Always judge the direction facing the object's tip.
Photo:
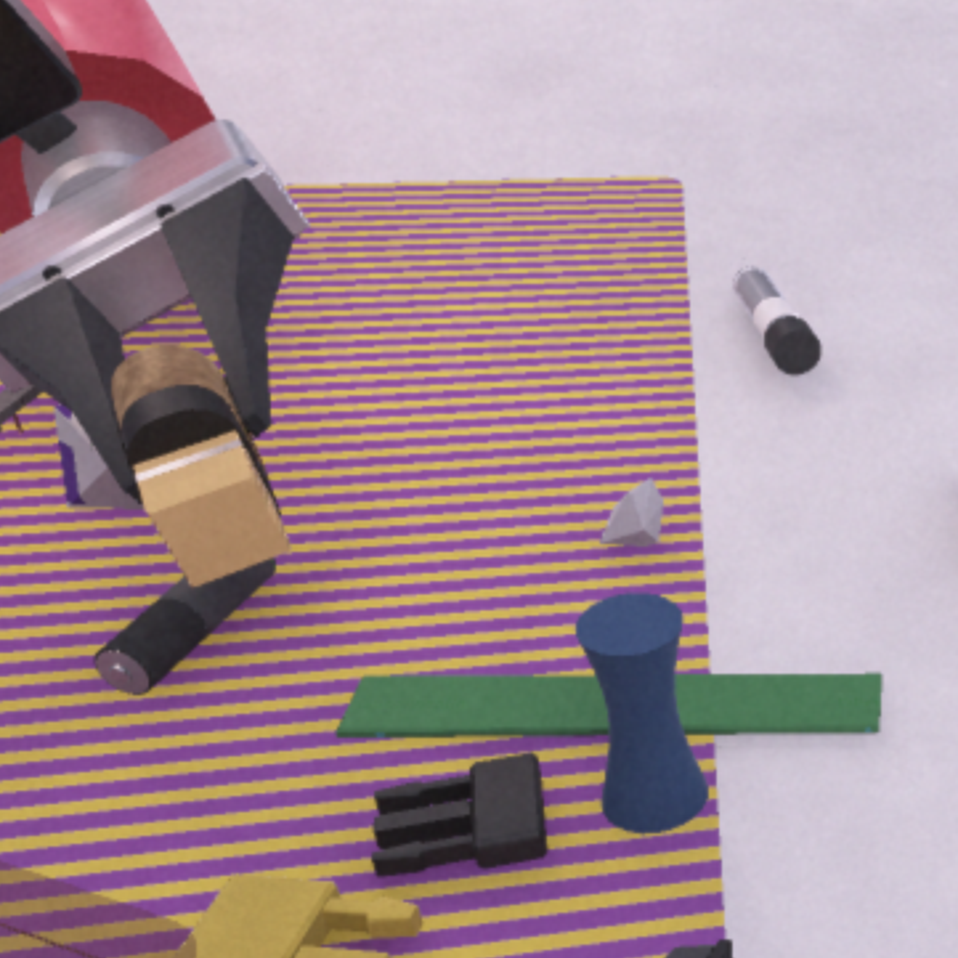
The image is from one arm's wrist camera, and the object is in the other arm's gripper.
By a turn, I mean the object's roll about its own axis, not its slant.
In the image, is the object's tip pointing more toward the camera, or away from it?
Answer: Toward
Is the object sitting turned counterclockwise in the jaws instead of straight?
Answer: No
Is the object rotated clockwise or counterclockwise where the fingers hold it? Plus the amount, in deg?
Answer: Clockwise, 13.4°
